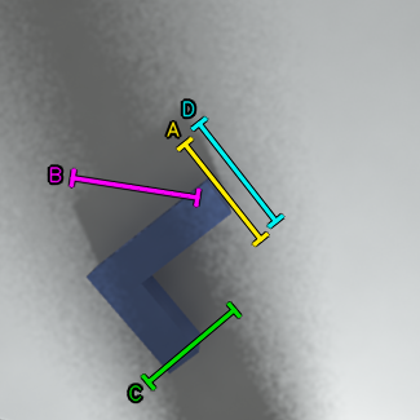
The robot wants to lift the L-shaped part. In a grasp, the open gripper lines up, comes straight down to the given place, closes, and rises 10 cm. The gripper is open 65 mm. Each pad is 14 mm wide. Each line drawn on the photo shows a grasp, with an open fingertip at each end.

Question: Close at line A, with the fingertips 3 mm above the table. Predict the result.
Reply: It's held firmly, and lifts cleanly.
